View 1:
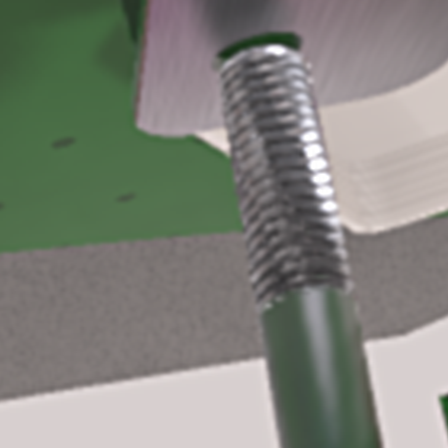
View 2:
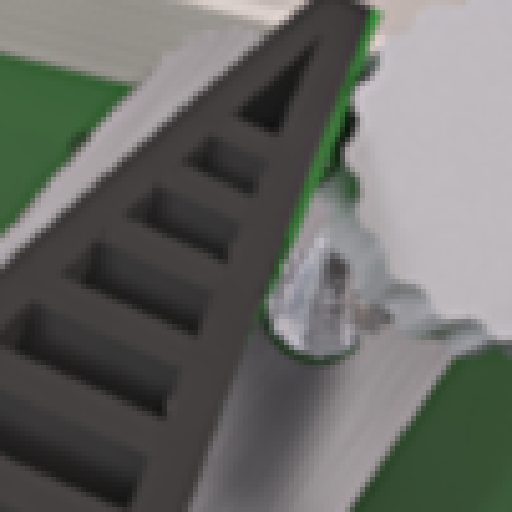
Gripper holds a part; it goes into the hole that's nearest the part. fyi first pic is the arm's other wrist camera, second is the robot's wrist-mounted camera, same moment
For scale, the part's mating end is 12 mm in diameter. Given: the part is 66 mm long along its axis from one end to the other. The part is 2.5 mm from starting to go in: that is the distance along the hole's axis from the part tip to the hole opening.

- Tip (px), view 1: (262, 70)
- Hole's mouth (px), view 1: (257, 53)
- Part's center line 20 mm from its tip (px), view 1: (288, 207)
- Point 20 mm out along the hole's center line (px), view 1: (299, 197)
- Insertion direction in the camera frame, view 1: [-0.26, -0.96, 0.10]
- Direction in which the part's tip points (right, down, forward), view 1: [-0.15, -0.94, 0.31]
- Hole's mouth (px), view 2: (313, 312)
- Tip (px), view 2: (318, 303)
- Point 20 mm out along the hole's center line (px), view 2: (360, 235)
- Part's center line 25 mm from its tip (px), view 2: (379, 260)
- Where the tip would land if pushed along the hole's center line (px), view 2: (313, 313)
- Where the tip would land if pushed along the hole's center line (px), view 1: (257, 53)
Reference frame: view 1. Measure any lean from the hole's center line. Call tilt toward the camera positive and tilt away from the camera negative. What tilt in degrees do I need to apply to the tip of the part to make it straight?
+13°
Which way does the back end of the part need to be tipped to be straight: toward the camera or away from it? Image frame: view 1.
The back end needs to be tipped away from the camera.
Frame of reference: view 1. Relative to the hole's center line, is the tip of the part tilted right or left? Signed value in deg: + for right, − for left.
5
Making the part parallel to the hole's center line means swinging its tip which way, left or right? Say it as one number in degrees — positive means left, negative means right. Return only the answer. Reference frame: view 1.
5
